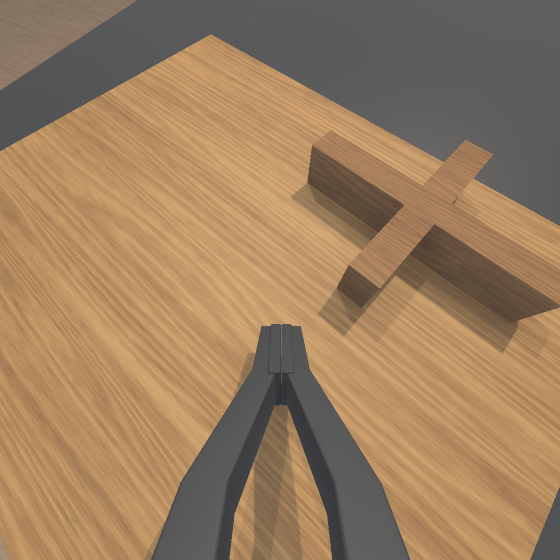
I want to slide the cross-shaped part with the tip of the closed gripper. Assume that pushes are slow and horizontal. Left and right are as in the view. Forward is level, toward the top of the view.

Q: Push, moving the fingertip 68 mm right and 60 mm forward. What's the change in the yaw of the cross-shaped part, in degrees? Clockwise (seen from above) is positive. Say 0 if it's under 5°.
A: 0

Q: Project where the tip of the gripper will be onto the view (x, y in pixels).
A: (387, 245)
